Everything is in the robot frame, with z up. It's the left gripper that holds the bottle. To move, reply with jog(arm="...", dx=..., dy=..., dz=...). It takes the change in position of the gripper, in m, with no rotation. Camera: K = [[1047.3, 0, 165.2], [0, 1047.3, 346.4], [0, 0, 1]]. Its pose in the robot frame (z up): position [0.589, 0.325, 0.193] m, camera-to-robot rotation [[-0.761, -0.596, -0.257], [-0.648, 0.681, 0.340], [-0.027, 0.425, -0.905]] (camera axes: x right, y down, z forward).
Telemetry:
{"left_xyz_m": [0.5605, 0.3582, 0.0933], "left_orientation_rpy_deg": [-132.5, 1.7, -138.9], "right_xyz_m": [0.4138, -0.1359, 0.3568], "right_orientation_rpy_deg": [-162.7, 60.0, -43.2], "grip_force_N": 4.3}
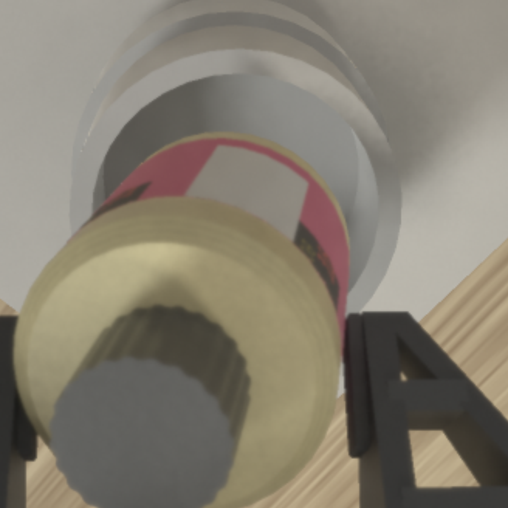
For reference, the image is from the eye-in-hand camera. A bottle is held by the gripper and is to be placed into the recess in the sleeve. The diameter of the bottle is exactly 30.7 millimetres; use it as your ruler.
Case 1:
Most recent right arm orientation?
[-162.7, 60.0, -43.2]
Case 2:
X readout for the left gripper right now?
0.5605 m
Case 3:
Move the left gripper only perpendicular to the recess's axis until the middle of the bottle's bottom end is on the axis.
jog(arm="left", dx=-0.0020, dy=0.0001, dz=0.0000)
